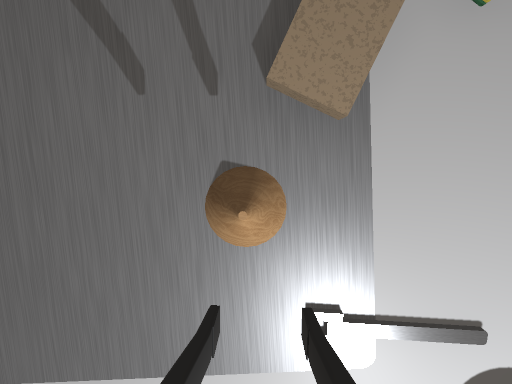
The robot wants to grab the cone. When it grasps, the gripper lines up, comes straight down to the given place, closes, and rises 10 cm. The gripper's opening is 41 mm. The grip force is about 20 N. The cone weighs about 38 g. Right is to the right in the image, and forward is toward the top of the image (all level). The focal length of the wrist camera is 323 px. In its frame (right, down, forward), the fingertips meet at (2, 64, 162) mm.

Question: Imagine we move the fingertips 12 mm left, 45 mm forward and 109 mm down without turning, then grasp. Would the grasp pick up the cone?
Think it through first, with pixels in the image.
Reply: Open fingertips: (222, 200) and (272, 201)
Their height above the table: 24 mm
Way in: clear.
The fingers overlap it by 17 mm from their tips.
They meet a corner or a slope.
That's too steep for friction to hold.
Answer: No.

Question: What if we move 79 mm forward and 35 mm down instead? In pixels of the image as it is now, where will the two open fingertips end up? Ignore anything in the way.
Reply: (226, 159) and (296, 160)

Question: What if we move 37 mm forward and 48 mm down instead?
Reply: (229, 226) and (293, 227)

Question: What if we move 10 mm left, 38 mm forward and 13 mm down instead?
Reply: (203, 237) and (280, 239)

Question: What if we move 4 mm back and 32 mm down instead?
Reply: (227, 298) and (295, 299)

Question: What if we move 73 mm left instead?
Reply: (77, 317) and (157, 319)

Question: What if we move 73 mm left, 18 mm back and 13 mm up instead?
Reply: (64, 366) and (149, 368)
